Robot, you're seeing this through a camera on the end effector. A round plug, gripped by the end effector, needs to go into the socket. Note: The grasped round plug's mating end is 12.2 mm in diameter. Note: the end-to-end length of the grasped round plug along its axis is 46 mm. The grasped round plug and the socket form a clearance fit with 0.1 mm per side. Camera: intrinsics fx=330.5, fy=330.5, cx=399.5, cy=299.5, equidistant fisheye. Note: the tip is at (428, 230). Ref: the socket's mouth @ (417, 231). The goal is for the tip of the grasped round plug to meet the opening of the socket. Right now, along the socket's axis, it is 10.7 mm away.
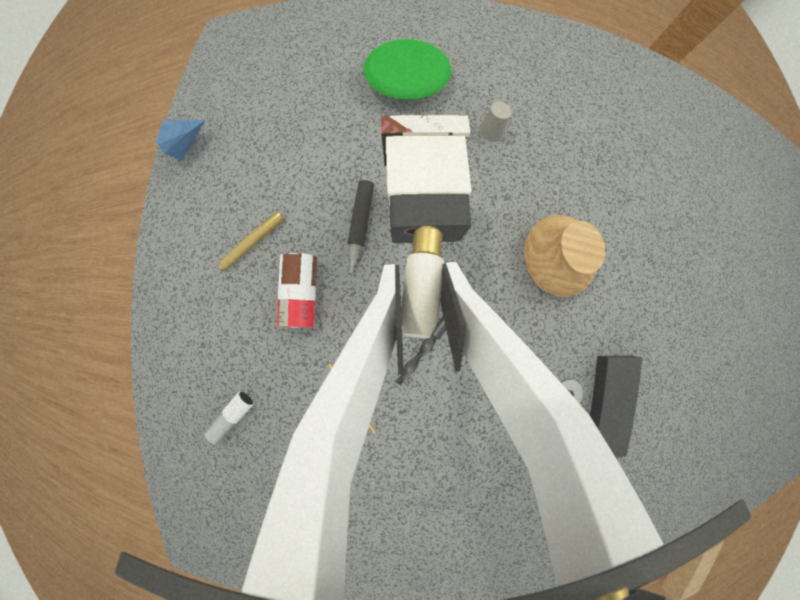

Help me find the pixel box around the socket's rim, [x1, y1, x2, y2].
[406, 228, 428, 234]

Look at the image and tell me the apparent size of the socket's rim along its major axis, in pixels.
22 px

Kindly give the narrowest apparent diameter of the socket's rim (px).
5 px

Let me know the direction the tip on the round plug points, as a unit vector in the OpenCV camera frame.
[0.12, -0.97, 0.21]

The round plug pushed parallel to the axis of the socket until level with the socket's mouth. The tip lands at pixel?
(427, 207)

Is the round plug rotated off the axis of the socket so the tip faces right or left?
Right

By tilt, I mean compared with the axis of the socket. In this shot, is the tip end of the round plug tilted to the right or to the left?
It's tilted to the right.

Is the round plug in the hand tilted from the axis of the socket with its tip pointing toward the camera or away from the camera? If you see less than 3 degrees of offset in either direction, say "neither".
Away

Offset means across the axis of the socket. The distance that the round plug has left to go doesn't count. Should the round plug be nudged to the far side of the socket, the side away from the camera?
Yes
